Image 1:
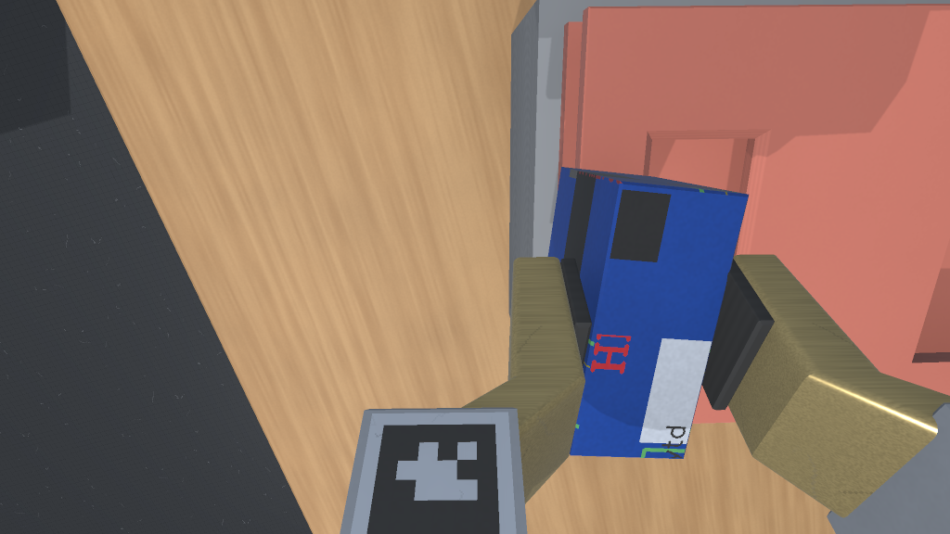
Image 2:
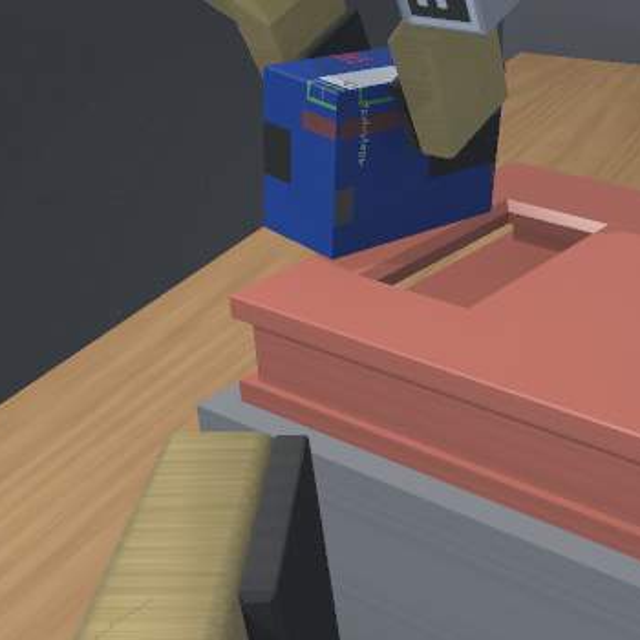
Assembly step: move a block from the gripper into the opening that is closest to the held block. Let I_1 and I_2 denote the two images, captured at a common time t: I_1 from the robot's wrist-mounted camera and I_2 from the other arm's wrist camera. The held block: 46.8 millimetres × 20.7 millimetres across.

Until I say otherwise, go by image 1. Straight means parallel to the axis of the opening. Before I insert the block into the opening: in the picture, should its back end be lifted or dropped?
Dropped
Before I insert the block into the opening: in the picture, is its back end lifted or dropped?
Lifted
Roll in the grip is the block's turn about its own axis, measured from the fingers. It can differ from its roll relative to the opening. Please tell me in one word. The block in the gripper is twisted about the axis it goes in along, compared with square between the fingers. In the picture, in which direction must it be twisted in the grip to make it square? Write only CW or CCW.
CCW
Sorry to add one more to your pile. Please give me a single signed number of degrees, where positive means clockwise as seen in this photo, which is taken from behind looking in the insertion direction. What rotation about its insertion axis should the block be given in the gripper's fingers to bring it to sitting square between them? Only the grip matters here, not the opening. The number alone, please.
-7
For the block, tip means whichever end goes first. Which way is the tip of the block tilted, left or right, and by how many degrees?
Left, 4 degrees
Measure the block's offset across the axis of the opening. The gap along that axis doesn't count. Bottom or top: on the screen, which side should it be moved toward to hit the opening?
top
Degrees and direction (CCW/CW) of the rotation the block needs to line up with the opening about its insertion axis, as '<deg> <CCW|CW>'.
7 CCW
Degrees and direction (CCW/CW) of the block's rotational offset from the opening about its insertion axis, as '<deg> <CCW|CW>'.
7 CW
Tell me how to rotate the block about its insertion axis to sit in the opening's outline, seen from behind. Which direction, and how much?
Counterclockwise, 7 degrees
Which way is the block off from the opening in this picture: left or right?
left
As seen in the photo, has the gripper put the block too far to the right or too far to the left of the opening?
It has put it too far to the left.
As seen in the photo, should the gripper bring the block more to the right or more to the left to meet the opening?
It should bring it more to the right.
